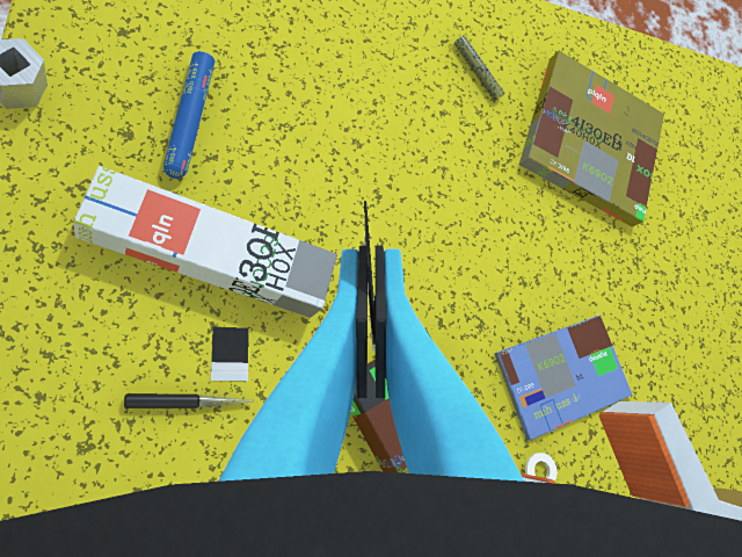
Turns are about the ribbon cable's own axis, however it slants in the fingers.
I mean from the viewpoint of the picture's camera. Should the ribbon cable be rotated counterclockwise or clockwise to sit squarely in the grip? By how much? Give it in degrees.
4.2 deg clockwise
